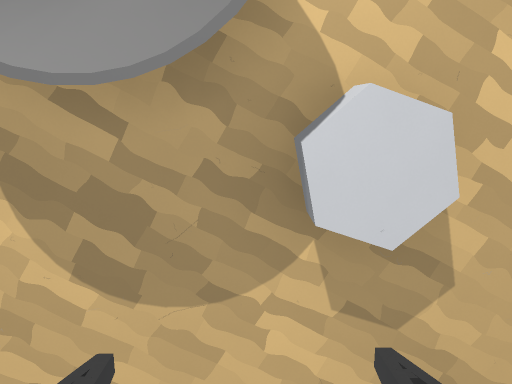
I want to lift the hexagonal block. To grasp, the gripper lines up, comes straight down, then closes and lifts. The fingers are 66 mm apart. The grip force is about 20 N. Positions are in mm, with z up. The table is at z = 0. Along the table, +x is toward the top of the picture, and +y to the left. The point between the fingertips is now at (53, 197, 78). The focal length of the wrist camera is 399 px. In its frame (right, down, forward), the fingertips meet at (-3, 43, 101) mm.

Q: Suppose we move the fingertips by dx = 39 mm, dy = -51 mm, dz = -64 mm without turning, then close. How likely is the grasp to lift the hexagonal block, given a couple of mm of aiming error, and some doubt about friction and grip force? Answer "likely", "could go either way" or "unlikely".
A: likely

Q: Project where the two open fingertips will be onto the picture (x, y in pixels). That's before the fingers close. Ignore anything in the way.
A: (290, 169) and (456, 167)

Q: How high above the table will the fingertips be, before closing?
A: 14 mm
